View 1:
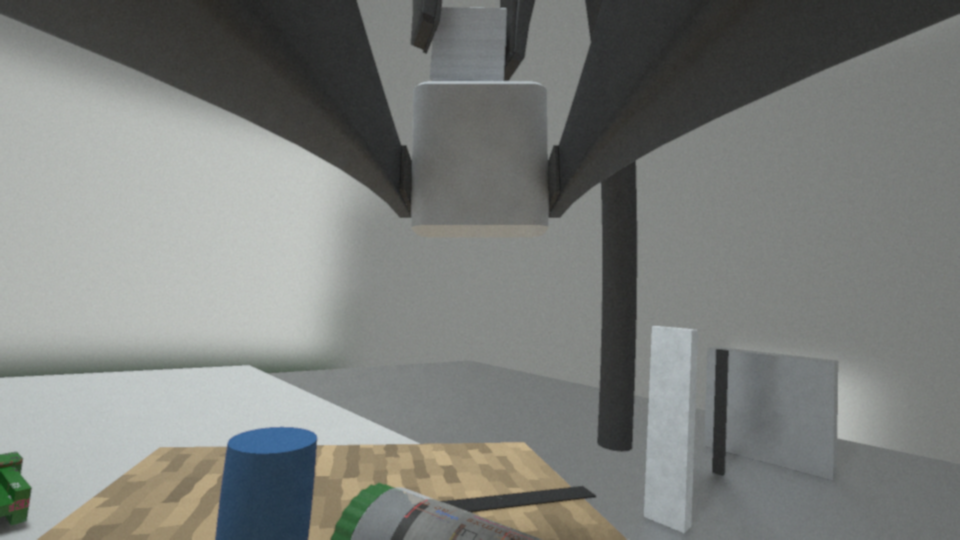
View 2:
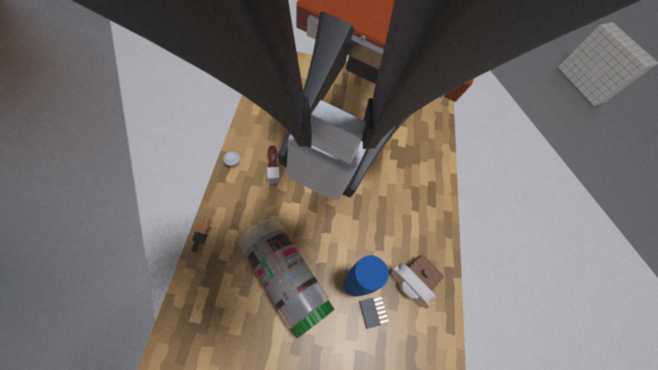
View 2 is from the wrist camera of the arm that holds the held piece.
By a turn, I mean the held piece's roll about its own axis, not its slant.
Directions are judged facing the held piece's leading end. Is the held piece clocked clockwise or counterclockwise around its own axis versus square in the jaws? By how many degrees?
25 degrees counterclockwise

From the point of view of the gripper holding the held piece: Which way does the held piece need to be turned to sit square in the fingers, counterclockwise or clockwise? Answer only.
Counterclockwise

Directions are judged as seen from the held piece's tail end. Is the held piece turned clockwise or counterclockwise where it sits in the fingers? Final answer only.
Clockwise

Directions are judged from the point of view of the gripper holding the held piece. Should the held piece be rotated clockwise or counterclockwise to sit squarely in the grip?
Counterclockwise
